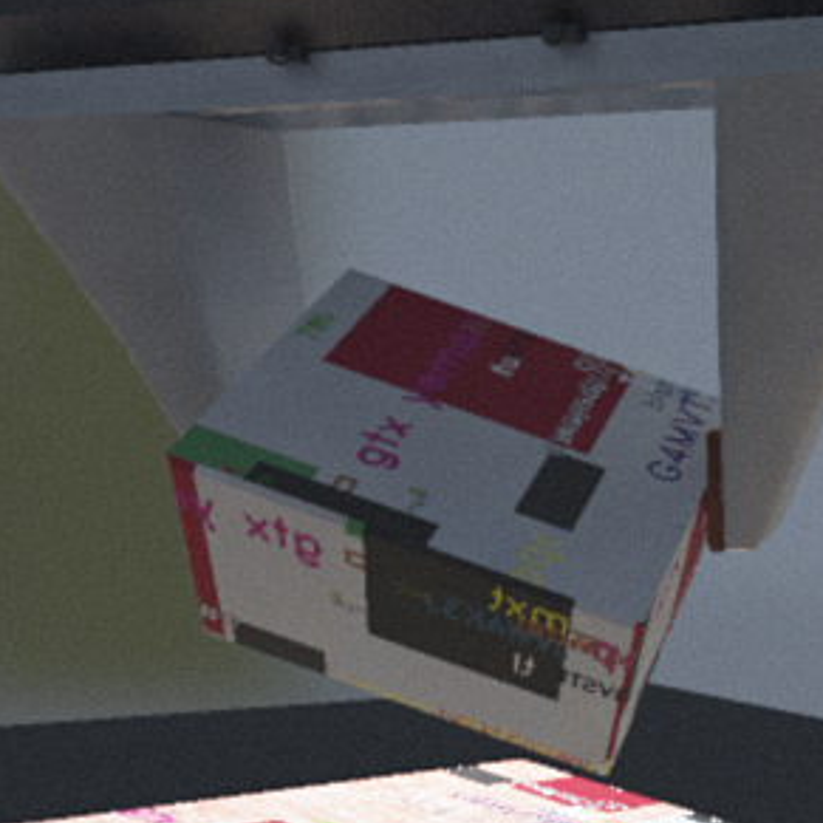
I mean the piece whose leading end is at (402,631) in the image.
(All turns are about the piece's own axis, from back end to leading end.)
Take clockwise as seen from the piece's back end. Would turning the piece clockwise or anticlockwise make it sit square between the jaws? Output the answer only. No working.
Clockwise
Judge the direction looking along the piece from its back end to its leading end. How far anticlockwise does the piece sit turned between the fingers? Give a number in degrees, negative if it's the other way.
19
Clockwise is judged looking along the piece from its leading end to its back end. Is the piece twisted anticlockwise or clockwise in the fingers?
Clockwise
